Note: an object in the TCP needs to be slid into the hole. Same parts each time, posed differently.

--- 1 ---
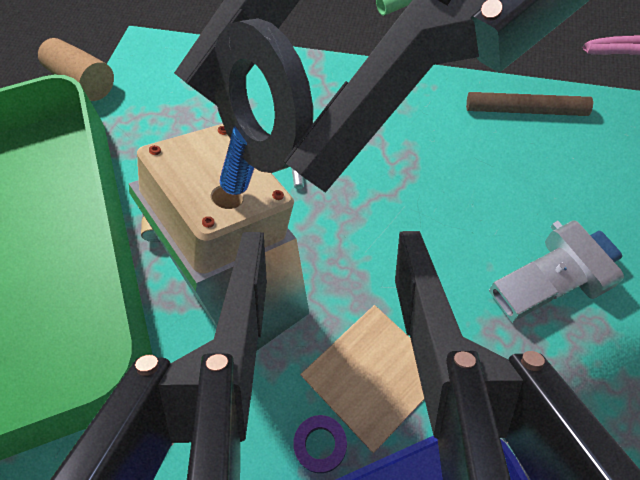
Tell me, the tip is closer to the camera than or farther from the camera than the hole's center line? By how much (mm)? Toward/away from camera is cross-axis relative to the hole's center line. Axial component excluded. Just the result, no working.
1.8 mm farther
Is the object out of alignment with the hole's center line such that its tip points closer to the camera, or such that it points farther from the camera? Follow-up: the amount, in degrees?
5.8° farther
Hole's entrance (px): [227, 196]
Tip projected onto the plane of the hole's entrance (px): [232, 193]

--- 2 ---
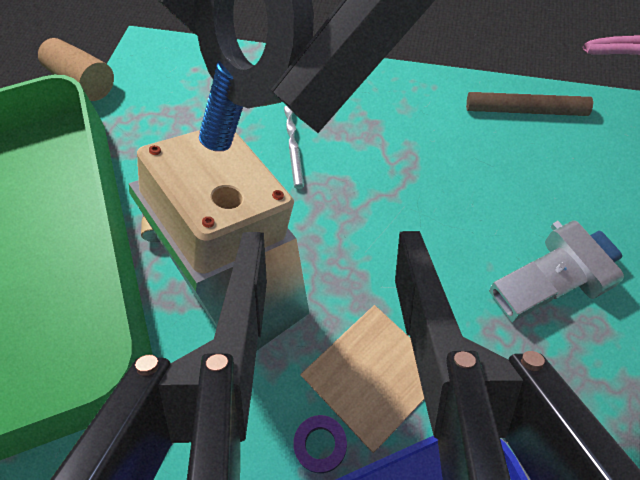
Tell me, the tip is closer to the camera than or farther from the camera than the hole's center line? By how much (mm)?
4.8 mm closer
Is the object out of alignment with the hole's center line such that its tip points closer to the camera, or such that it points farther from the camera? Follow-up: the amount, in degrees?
2.0° closer
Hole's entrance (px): [227, 196]
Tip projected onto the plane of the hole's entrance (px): [209, 205]

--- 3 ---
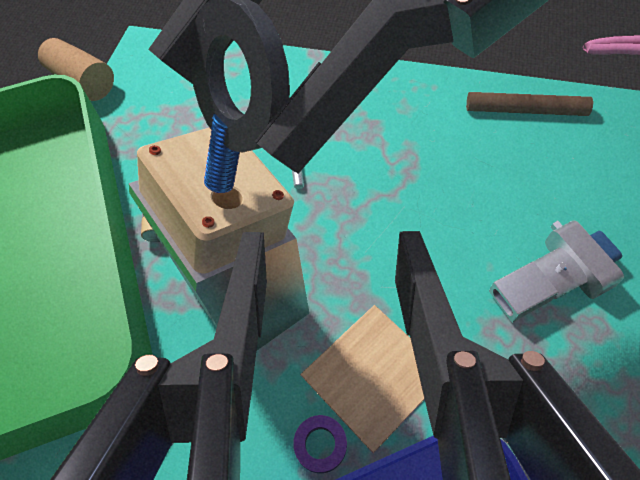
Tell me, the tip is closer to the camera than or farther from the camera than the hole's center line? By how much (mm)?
1.6 mm closer
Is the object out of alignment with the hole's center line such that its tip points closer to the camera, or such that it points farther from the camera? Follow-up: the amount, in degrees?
6.1° closer
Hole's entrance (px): [227, 196]
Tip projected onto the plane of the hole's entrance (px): [217, 199]

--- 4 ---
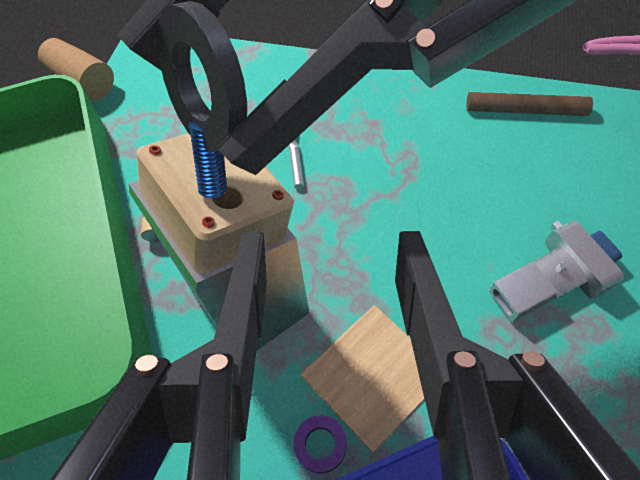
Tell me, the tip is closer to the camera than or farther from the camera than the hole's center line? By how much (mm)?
0.3 mm closer
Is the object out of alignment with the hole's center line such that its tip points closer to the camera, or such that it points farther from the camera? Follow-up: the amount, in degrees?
10.0° closer
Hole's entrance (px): [227, 196]
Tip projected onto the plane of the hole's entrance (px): [212, 195]

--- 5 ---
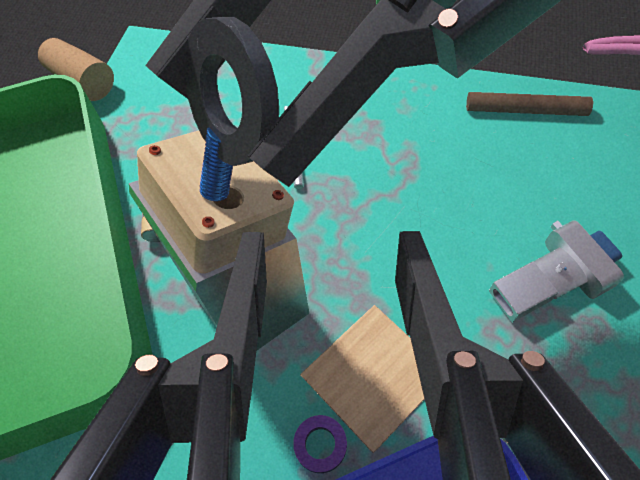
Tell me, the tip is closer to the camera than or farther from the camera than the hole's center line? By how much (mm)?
1.0 mm farther
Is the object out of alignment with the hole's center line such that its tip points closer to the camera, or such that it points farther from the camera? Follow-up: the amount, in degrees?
3.8° closer
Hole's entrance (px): [227, 196]
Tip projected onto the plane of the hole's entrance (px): [213, 193]

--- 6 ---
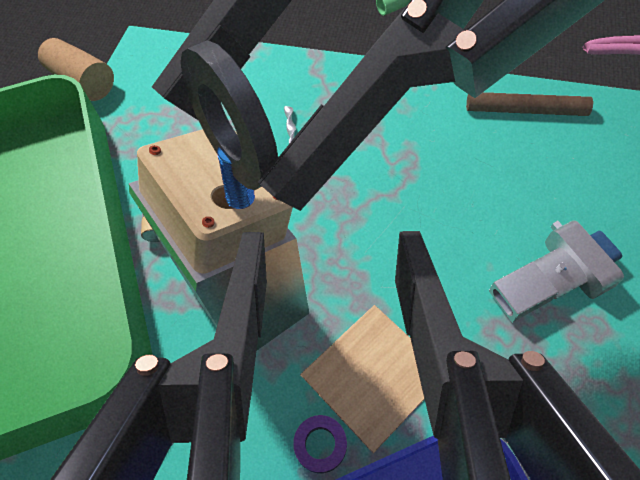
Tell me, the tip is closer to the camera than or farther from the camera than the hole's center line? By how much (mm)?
0.9 mm closer
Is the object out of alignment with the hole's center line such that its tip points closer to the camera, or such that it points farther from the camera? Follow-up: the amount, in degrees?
10.3° farther
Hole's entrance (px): [227, 196]
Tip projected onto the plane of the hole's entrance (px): [240, 200]

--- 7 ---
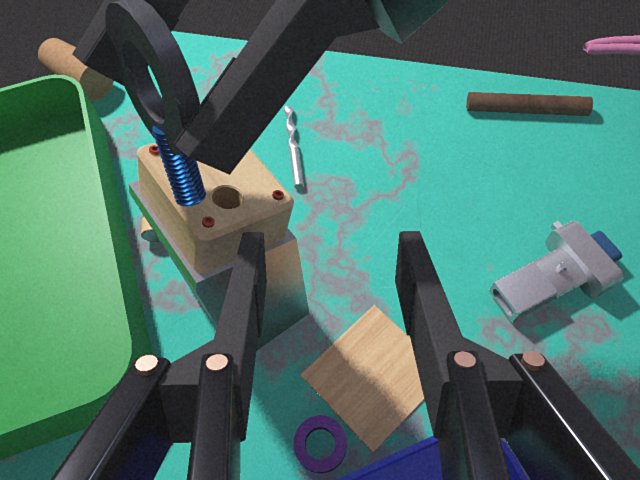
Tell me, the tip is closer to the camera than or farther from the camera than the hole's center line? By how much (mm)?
9.3 mm closer
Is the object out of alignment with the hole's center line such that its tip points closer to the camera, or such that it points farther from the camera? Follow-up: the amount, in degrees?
12.8° closer
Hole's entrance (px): [227, 196]
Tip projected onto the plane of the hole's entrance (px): [190, 214]

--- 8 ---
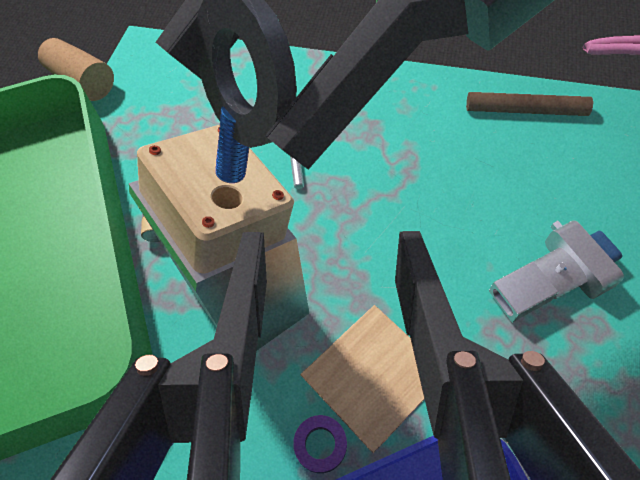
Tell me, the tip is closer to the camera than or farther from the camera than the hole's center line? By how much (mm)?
0.0 mm
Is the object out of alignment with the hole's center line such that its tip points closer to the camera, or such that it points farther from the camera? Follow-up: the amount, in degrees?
0.0°
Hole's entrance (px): [227, 196]
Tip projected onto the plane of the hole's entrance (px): [227, 196]
